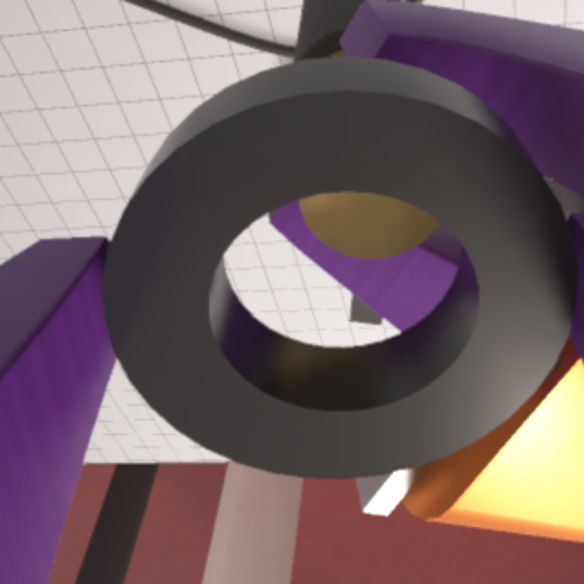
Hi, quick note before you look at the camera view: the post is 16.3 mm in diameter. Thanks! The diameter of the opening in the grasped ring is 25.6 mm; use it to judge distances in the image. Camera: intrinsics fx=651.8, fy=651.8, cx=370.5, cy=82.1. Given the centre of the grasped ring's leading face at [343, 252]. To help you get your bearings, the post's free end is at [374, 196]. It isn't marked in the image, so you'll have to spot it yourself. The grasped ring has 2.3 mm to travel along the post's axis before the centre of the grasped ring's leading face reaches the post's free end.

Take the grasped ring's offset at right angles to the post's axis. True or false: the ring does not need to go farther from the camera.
True

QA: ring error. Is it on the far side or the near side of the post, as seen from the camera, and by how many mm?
Far side, 5 mm

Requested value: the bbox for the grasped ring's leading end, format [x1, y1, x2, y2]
[130, 57, 548, 409]

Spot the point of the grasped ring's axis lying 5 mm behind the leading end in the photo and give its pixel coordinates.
[344, 282]

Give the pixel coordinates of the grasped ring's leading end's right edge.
[548, 235]

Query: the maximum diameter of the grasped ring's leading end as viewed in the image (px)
418 px

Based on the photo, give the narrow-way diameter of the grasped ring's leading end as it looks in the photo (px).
351 px

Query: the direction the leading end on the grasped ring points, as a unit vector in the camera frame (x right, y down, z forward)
[-0.06, -0.36, 0.93]

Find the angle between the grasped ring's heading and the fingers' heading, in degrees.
0°

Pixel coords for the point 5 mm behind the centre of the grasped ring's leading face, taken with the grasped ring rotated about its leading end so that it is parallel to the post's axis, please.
[344, 282]

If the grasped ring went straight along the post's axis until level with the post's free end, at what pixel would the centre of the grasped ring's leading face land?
[343, 240]
